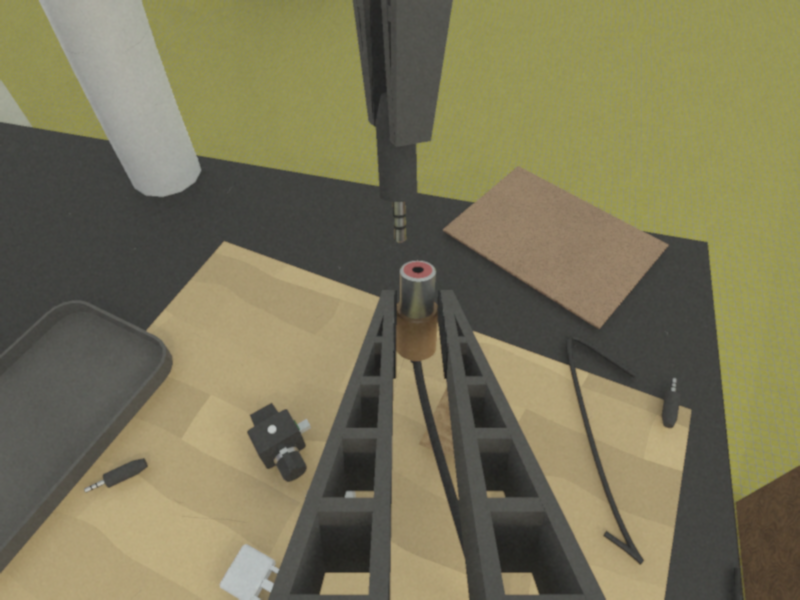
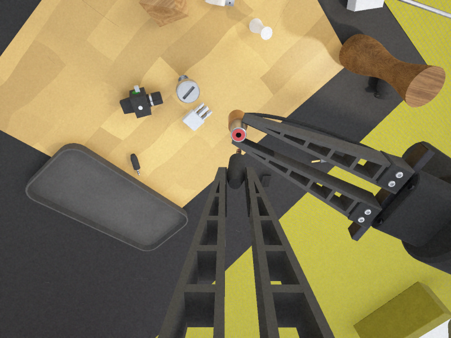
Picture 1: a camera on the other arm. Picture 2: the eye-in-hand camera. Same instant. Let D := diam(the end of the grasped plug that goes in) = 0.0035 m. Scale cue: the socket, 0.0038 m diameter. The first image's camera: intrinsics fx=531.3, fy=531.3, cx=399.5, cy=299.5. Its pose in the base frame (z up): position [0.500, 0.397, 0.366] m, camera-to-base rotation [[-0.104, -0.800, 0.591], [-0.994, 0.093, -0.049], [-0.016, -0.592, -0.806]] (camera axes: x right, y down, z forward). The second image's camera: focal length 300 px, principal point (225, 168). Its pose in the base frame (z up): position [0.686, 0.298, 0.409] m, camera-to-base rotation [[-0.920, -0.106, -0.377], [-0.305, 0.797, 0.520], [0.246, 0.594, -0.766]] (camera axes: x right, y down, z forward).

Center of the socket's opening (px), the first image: (417, 269)
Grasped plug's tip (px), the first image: (400, 240)
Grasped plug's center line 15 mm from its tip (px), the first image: (398, 191)
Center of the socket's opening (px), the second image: (238, 135)
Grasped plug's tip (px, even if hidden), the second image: (238, 150)
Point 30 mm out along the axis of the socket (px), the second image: (240, 155)
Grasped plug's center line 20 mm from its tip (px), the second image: (237, 165)
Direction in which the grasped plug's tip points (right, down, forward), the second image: [0.09, -0.50, 0.86]
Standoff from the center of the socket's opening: 11.8 mm
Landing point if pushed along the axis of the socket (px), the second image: (238, 142)
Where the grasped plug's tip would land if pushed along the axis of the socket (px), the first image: (400, 274)
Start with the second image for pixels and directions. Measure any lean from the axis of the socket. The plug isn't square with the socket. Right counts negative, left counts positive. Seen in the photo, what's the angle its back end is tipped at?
5°
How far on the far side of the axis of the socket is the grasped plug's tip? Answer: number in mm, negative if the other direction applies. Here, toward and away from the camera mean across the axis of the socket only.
5.8
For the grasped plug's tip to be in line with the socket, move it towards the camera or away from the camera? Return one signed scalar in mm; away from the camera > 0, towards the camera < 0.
-5.8
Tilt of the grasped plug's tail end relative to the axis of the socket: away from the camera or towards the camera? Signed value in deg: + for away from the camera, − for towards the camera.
-1
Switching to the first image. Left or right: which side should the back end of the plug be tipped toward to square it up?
Right
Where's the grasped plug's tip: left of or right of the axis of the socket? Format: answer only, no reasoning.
Left
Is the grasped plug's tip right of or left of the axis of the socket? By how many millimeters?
5.3 mm left
